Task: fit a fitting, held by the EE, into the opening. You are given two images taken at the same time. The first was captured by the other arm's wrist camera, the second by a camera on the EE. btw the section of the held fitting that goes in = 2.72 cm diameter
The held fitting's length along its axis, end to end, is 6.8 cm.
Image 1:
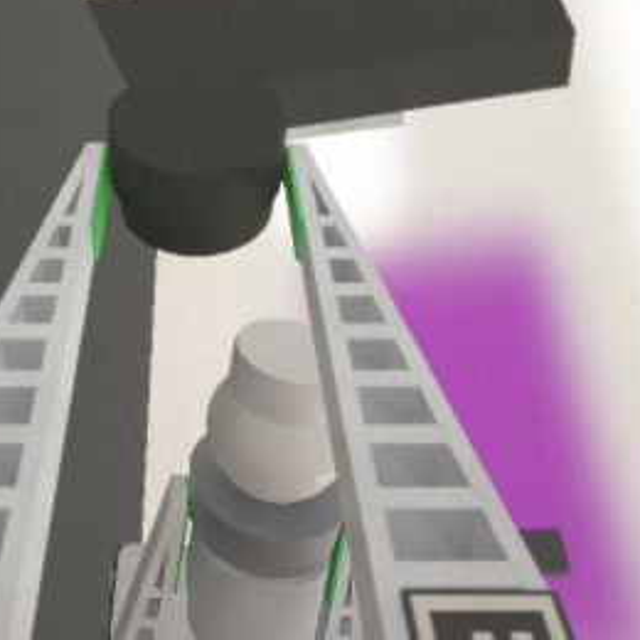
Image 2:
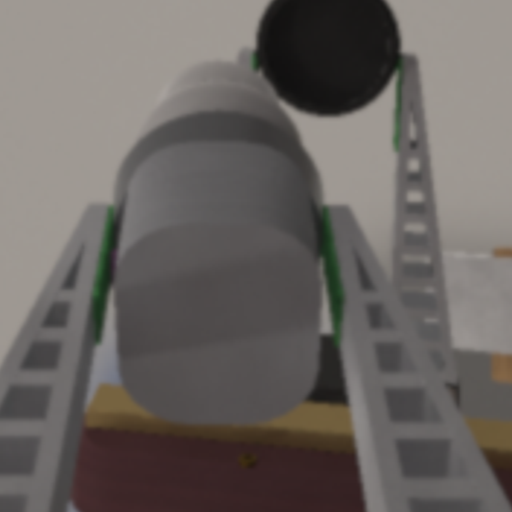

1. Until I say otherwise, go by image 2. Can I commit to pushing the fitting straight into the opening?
No. Tilt the fitting's back end 7° left and 20° up in the image, pivoting on its tip. Shift the fitting 22.5 mm right and 12.4 mm up in the image. Then guide it straight in.
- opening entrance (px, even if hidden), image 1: (196, 200)
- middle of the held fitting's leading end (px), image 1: (291, 348)
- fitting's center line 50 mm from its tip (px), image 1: (258, 529)
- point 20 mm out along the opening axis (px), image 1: (196, 263)
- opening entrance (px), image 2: (326, 47)
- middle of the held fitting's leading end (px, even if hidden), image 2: (218, 114)
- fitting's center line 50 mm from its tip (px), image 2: (218, 255)
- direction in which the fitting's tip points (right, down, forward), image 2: [0.01, -0.44, 0.90]
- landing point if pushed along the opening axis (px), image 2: (237, 95)
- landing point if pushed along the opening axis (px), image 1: (302, 243)

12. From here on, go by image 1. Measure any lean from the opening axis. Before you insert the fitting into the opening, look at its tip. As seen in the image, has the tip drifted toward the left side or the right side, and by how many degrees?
The right side, 6 degrees

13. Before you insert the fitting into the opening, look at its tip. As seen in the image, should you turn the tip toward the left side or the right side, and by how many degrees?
The left side, 6 degrees
